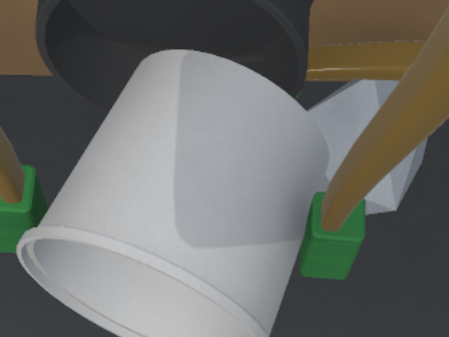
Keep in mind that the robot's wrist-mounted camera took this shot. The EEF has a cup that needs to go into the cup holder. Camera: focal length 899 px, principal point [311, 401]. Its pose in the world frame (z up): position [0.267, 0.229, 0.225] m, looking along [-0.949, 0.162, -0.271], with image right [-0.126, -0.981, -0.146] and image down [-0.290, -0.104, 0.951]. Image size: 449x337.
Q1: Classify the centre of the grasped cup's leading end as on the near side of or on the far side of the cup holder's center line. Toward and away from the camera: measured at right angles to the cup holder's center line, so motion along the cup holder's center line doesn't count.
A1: far side

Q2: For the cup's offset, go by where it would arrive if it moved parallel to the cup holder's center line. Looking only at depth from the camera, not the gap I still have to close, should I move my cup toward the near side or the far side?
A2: Toward the near side.

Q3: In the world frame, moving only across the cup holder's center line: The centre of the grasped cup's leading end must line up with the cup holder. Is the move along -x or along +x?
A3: +x

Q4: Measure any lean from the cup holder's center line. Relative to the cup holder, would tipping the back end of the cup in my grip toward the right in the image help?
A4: Yes

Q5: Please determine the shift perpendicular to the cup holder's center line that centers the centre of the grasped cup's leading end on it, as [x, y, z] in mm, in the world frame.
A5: [11.4, 9.9, 1.5]

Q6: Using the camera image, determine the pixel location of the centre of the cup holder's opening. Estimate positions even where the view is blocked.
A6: [173, 61]

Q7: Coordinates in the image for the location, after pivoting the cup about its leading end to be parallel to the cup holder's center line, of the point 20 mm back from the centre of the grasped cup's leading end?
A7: [226, 211]

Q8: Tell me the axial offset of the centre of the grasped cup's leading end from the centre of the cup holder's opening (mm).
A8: 8.1

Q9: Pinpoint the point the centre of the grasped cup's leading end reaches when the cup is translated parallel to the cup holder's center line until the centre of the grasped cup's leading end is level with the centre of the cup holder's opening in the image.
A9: [233, 92]

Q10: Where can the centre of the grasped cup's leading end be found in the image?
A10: [231, 125]

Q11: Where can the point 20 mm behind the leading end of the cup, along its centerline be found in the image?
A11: [194, 204]

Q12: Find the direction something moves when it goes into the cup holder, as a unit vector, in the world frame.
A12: [0.03, 0.11, -0.99]
